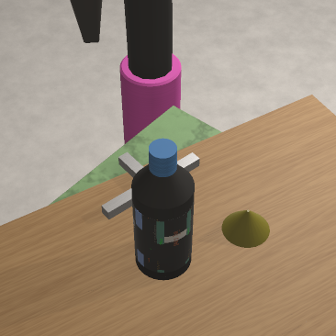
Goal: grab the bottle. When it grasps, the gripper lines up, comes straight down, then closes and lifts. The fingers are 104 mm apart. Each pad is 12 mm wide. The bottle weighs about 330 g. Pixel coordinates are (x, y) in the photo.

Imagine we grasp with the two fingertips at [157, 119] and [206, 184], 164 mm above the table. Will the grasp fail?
Yes.
